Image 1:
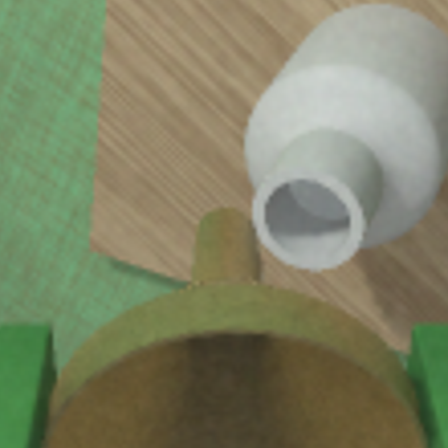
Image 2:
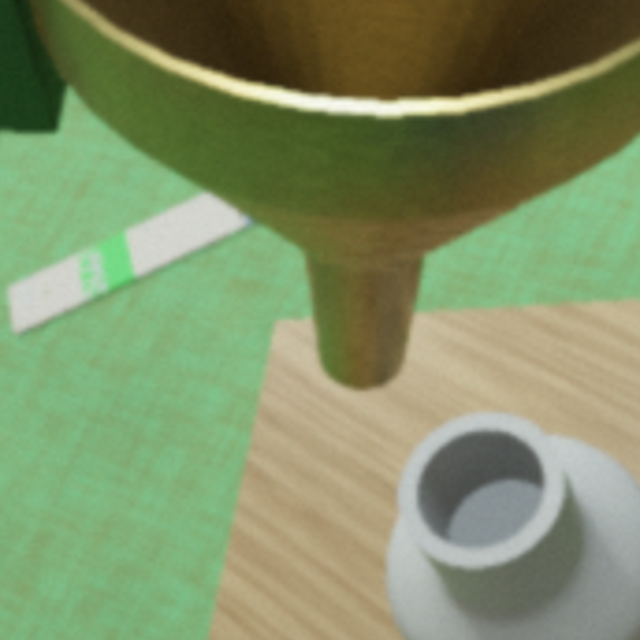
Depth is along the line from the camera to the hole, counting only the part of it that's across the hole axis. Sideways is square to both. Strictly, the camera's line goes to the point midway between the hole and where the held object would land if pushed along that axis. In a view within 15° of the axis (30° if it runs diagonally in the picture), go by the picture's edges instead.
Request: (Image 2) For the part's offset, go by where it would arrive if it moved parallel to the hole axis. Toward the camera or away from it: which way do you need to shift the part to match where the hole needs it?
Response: Toward

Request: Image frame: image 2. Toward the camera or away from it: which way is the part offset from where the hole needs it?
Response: Away

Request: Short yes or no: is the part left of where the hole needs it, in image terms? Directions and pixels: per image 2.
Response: Yes

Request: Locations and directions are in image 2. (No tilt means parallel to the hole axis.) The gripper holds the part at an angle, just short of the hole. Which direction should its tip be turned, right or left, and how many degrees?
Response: Right, 18.1 degrees
